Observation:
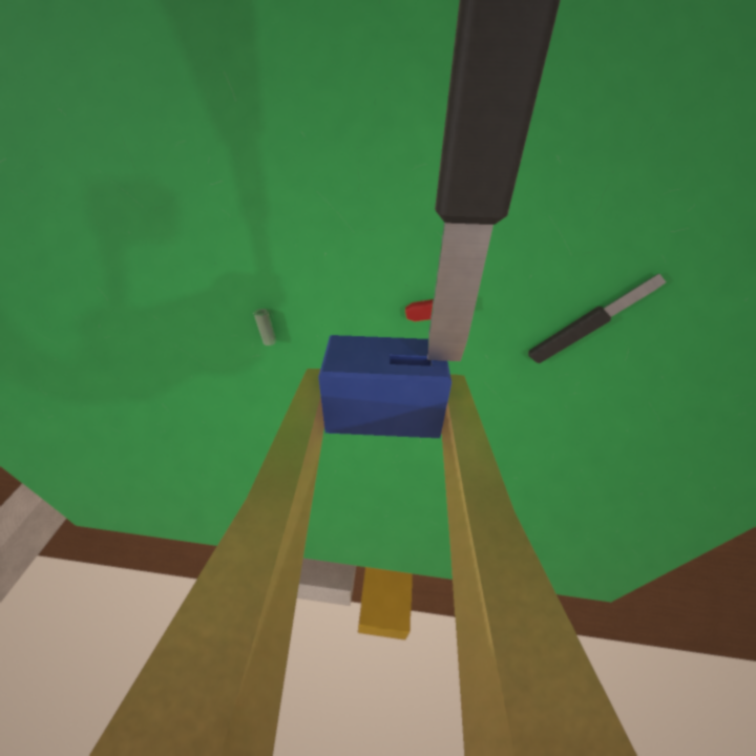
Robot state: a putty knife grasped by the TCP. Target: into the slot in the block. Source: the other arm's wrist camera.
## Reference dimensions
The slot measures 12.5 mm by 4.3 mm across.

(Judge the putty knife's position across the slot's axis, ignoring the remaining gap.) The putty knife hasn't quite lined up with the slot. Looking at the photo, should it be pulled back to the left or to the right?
It should be pulled back to the left.
